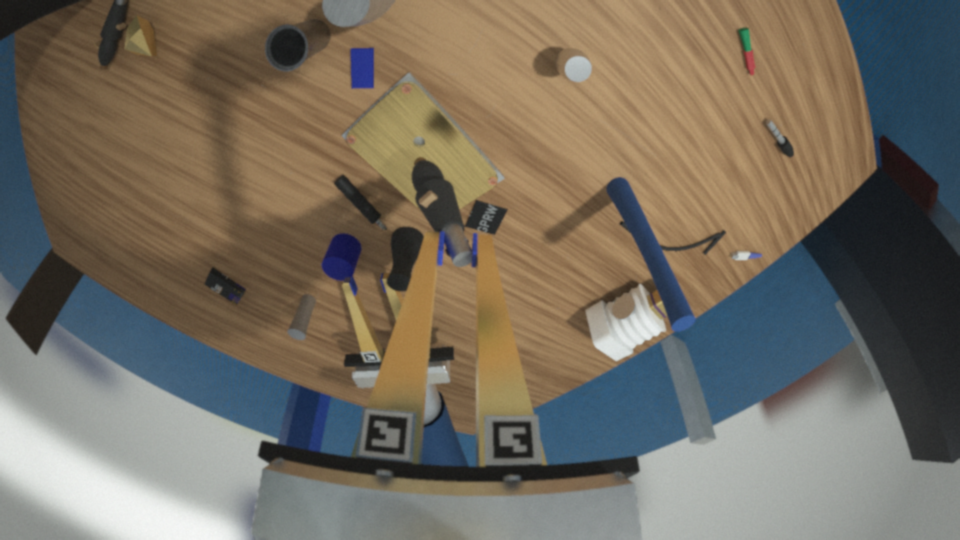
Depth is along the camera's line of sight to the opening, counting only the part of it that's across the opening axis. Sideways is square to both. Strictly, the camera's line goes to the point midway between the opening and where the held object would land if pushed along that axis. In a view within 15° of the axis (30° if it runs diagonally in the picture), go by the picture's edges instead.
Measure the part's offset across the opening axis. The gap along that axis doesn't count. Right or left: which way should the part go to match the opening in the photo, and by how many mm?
Left, 5 mm

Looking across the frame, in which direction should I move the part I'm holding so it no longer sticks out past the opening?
To the left.

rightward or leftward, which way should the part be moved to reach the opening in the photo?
leftward

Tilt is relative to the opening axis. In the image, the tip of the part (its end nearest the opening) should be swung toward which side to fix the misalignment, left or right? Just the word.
right
